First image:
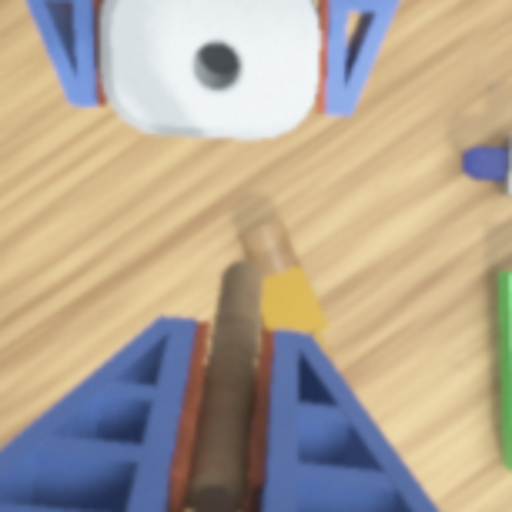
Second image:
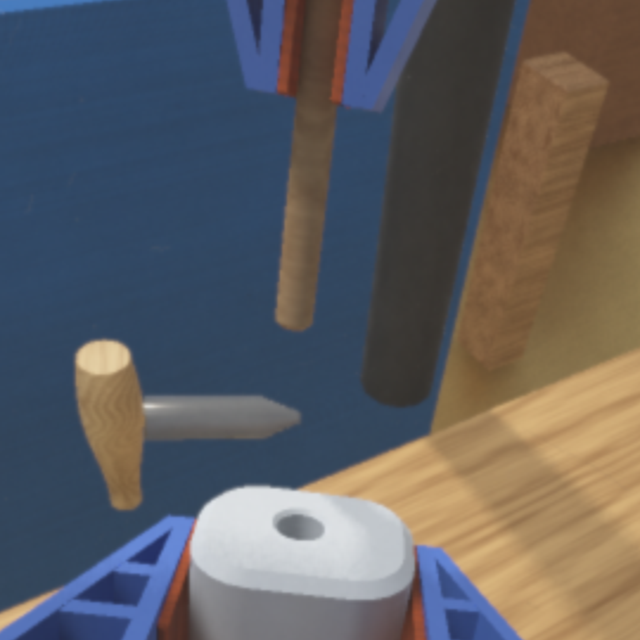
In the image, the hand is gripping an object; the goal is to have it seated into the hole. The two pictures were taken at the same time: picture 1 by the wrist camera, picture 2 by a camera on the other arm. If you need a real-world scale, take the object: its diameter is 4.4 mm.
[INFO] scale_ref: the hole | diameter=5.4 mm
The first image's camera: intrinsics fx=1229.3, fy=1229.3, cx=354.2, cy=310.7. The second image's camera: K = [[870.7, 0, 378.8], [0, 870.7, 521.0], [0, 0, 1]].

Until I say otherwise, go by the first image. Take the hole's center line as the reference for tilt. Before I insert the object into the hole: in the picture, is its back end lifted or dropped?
Dropped

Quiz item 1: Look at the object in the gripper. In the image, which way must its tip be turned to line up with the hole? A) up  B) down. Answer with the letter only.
B

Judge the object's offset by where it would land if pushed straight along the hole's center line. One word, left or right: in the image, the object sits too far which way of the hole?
right

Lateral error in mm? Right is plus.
3 mm

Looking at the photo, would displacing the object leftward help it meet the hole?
Yes

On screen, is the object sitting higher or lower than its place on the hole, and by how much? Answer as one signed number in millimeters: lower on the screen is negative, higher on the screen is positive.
-20 mm

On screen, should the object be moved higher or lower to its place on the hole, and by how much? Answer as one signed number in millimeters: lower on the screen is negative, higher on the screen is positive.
+20 mm
